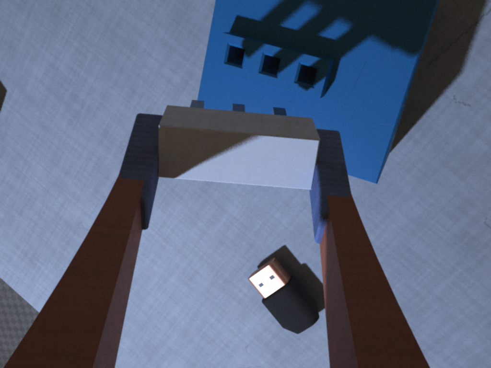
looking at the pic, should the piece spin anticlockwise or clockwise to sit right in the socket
clockwise
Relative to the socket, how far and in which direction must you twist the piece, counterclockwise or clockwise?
Twist it 6° clockwise.
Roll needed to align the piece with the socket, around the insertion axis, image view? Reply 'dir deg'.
cw 6
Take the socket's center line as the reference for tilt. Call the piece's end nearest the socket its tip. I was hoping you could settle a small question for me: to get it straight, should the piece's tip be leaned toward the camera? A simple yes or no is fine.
Yes
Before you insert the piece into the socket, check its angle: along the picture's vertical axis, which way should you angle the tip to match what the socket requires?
Down
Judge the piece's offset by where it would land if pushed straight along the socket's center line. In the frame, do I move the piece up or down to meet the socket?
up
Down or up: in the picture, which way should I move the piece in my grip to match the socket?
up
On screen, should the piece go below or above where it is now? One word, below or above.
above
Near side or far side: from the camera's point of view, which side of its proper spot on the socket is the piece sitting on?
Far side
